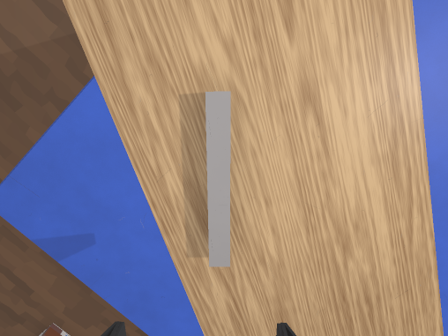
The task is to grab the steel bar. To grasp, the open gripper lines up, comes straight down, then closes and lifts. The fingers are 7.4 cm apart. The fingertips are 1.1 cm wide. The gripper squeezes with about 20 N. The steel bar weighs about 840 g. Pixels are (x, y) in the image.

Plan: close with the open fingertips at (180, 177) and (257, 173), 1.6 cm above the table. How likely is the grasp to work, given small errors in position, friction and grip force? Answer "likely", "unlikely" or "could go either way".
likely
